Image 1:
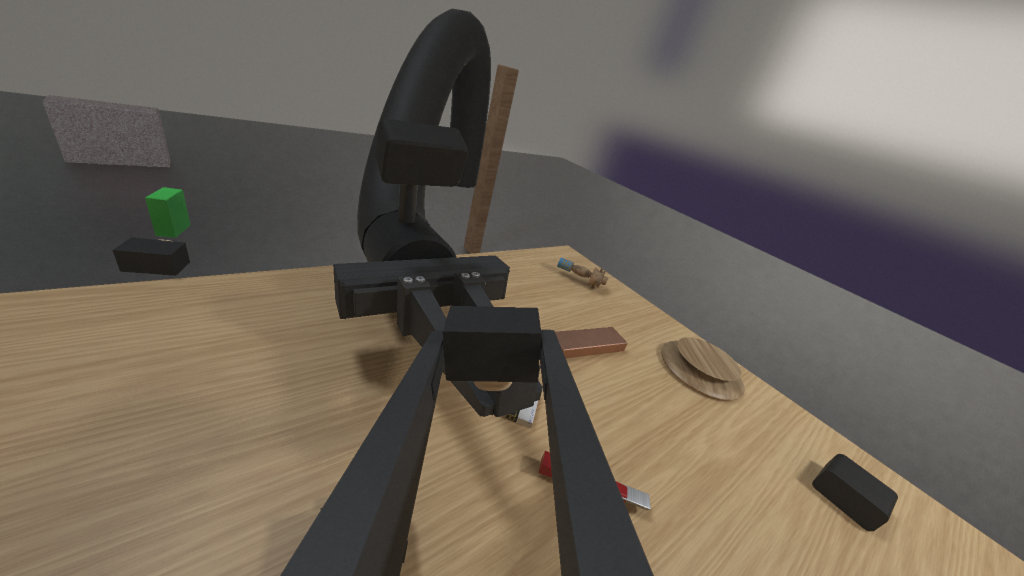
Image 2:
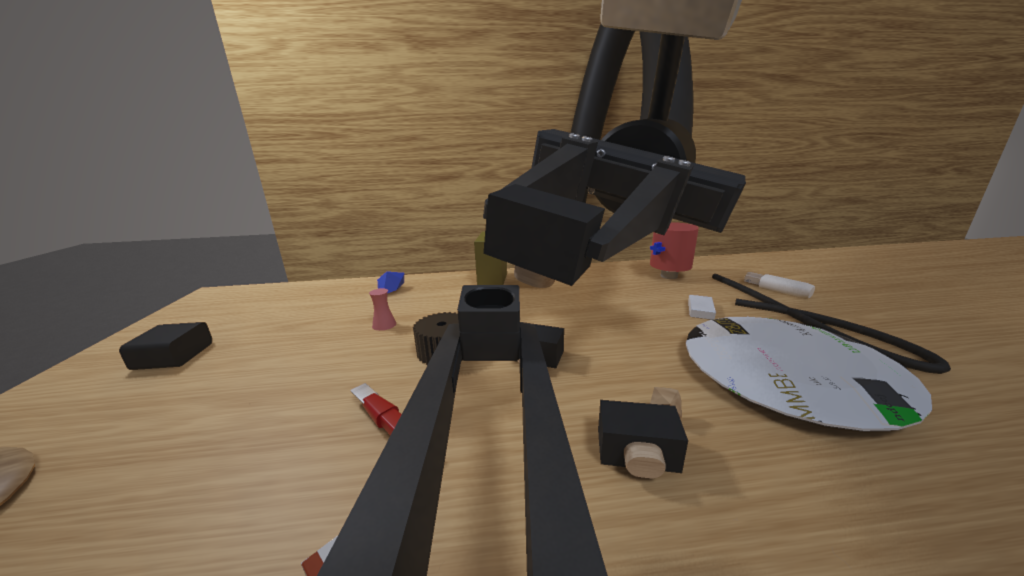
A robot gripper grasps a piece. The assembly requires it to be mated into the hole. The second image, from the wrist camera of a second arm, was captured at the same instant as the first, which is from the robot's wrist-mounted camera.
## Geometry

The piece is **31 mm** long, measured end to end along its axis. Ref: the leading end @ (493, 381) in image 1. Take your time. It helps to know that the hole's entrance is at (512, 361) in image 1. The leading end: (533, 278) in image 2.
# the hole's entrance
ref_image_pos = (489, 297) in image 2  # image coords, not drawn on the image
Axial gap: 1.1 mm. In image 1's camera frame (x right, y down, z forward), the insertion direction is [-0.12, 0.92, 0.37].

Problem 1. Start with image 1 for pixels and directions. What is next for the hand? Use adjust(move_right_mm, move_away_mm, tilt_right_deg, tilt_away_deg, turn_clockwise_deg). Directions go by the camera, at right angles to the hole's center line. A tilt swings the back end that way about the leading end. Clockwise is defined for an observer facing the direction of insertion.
adjust(7.6, 19.2, 5, 4, -30)
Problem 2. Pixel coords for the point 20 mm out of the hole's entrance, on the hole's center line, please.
(517, 324)
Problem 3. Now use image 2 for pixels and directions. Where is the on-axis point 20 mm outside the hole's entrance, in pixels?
(487, 248)
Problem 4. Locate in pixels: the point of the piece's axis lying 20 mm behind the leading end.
(541, 231)
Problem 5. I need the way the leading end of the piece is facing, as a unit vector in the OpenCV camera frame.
[-0.12, 0.85, 0.52]
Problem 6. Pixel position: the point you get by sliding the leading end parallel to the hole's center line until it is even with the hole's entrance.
(533, 280)
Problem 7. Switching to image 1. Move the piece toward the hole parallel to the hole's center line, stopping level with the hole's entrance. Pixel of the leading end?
(492, 383)
